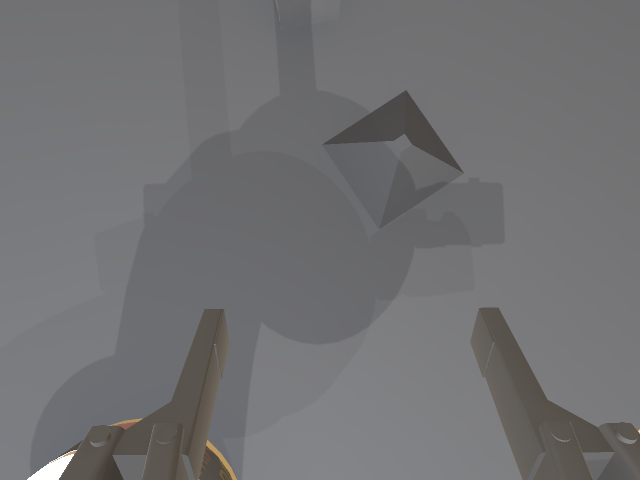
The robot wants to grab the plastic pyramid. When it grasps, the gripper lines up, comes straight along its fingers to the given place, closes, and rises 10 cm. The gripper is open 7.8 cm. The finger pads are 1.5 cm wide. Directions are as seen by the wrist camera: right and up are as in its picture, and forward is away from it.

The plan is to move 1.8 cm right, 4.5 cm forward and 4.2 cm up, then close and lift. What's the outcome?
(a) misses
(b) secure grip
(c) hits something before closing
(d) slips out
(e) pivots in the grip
a

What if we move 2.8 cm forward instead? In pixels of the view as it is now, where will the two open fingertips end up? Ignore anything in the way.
[241, 312] and [450, 311]

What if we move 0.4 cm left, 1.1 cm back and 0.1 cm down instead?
[206, 336] and [474, 335]

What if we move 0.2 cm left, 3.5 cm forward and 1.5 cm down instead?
[238, 348] and [438, 347]

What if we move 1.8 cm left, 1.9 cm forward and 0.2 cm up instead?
[187, 310] and [407, 309]
